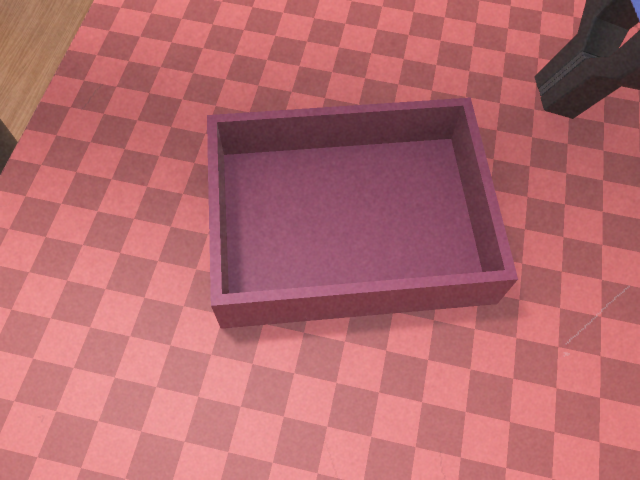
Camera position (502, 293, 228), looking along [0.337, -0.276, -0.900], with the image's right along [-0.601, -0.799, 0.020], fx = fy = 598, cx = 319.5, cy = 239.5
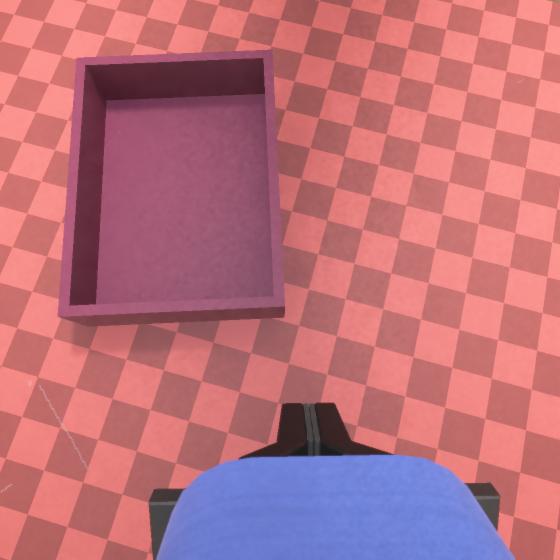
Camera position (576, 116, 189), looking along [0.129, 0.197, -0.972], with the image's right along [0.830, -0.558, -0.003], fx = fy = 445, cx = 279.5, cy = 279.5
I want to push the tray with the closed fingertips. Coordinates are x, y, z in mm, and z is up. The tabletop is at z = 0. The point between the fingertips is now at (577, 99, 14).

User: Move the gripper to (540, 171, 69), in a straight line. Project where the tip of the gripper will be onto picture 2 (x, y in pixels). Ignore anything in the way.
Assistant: (61, 292)

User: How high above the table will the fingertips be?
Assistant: 69 mm

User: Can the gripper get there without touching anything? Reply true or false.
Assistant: true
